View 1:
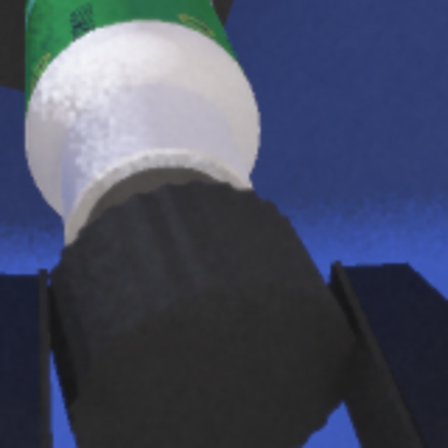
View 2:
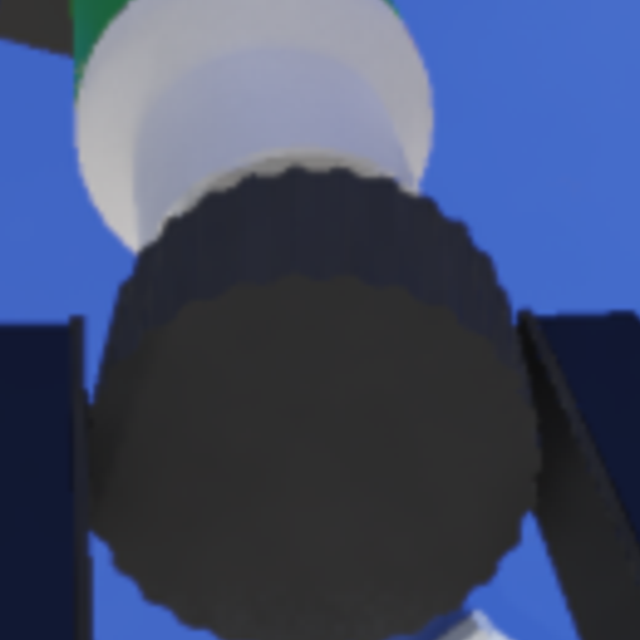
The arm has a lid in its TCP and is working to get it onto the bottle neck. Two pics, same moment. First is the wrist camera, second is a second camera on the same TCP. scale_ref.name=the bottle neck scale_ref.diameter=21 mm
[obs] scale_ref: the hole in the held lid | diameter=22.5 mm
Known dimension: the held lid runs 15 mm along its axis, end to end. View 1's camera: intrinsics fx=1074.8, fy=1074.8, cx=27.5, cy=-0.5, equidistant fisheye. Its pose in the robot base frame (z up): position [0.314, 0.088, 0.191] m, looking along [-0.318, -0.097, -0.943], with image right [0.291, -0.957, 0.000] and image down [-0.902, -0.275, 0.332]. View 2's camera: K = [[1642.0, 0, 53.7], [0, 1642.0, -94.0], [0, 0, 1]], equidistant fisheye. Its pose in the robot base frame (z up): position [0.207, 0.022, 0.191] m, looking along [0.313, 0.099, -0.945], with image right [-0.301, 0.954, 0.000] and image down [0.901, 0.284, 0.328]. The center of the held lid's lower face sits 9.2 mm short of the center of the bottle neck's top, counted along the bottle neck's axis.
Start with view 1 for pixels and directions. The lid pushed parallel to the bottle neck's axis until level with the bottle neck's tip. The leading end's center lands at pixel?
(164, 241)
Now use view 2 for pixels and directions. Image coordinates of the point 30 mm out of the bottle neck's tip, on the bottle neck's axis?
(361, 571)
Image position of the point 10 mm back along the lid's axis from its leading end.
(310, 433)
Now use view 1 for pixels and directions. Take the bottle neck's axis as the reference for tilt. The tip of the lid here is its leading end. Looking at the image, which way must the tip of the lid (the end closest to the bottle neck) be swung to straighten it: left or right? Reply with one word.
right
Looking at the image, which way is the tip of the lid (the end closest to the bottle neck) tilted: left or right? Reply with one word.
left
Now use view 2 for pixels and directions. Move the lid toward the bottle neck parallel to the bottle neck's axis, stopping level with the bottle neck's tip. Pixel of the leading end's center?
(293, 276)
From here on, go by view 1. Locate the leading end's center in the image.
(174, 290)
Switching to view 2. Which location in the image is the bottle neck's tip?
(293, 282)
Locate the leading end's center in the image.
(311, 352)
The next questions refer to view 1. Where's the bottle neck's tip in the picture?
(164, 237)
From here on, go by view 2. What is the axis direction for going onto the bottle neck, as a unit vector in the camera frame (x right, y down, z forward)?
[0.00, -0.33, 0.94]
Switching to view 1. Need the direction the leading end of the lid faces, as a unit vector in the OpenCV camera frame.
[-0.15, -0.41, 0.90]
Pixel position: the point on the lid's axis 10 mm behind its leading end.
(202, 359)
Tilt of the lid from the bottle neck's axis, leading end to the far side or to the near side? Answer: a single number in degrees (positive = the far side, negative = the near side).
-7
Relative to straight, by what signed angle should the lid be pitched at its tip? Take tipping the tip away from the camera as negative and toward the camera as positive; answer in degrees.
-7°
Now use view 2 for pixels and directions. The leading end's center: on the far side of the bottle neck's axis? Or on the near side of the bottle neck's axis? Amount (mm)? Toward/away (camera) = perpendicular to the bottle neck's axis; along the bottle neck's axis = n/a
near side, 0.4 mm
